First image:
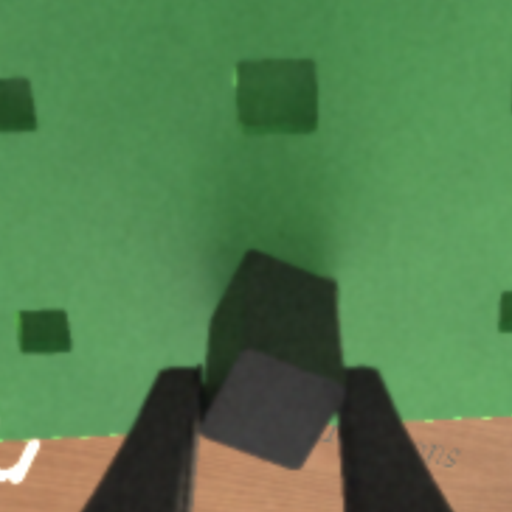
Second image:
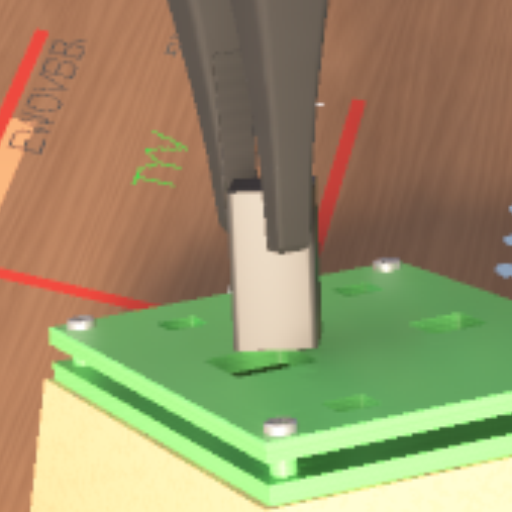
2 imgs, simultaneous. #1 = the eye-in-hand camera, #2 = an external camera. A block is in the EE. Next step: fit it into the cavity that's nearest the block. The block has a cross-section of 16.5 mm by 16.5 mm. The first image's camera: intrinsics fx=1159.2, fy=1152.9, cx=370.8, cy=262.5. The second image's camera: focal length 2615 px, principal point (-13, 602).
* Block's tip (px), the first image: (272, 304)
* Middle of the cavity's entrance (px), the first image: (287, 321)
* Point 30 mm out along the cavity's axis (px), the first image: (290, 430)
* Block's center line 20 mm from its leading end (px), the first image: (272, 369)
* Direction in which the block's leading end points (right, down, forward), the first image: [-0.07, -0.46, 0.88]
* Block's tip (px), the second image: (278, 340)
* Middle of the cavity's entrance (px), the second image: (260, 360)
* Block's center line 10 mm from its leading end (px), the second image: (276, 291)
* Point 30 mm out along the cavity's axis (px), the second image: (247, 210)
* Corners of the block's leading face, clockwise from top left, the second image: (240, 333), (322, 330), (318, 348), (233, 351)
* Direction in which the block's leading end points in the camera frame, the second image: [0.08, 0.95, 0.31]
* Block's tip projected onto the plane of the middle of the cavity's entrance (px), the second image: (279, 353)
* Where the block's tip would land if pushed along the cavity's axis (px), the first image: (272, 296)
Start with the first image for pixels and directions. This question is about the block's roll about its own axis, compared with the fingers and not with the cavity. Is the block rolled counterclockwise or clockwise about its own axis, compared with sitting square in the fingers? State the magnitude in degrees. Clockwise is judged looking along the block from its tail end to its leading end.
25.5 degrees clockwise
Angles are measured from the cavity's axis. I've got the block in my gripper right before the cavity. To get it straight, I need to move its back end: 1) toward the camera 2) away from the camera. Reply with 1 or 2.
2
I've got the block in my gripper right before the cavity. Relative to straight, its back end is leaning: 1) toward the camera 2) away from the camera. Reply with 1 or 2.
1
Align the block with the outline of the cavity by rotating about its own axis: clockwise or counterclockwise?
Counterclockwise
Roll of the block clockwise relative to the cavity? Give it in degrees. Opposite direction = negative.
28.1
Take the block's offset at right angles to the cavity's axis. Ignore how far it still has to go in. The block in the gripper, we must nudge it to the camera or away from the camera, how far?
Away from the camera, 5.1 mm.
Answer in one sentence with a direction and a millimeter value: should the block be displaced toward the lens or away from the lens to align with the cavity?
It should be displaced 5.1 mm away from the lens.
